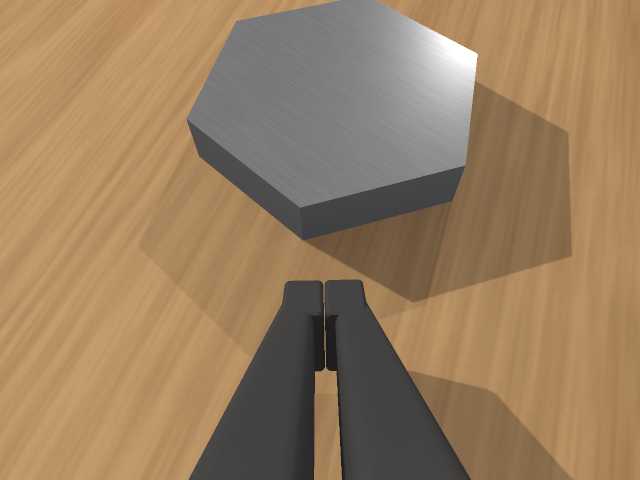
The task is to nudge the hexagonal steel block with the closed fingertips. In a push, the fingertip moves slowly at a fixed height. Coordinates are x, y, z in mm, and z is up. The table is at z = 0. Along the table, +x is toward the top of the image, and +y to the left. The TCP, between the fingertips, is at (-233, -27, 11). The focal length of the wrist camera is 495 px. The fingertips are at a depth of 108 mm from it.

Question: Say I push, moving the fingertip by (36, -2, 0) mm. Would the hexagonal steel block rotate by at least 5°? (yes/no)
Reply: no

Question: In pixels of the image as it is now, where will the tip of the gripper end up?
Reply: (331, 175)

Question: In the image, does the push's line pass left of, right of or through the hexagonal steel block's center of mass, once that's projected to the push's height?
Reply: Through it
